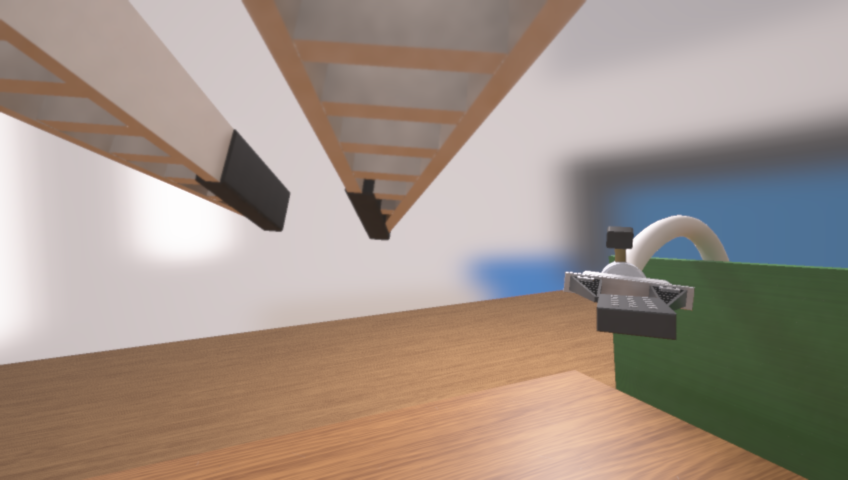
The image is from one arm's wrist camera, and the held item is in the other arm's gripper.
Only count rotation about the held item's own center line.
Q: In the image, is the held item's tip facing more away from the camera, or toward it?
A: toward
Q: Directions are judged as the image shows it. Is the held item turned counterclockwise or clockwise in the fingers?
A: counterclockwise
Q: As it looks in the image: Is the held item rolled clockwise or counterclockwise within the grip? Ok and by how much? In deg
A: counterclockwise, 4 degrees
